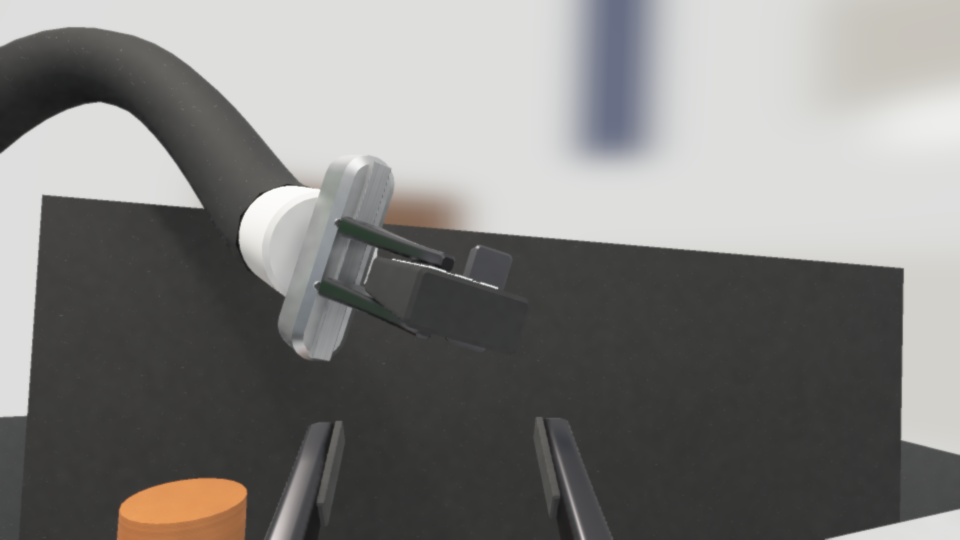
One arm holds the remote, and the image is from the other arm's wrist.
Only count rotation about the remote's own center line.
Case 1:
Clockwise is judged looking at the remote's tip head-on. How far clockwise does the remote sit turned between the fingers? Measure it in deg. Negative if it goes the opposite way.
0
